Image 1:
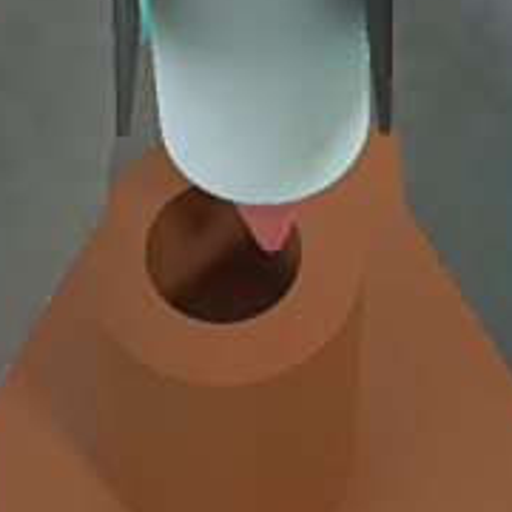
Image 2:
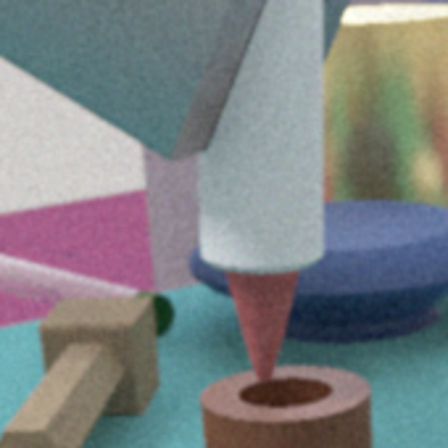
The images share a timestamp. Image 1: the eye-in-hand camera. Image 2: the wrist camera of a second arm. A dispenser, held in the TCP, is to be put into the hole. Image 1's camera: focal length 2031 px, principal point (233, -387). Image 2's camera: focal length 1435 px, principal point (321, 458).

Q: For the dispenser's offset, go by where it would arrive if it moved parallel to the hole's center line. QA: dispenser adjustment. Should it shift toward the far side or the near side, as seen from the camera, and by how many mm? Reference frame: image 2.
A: Far side, 3.1 mm

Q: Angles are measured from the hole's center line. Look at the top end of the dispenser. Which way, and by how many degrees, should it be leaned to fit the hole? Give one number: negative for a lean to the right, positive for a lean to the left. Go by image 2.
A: +3°

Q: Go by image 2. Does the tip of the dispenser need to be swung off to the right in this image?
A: Yes.

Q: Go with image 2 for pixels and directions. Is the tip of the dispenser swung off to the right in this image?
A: No.

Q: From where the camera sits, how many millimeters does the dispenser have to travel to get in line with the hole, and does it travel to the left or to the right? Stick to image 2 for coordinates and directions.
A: 2.8 mm, to the right

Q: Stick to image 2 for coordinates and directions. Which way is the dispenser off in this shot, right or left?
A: It's off to the left.

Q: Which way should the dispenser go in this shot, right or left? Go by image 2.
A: It should go right.
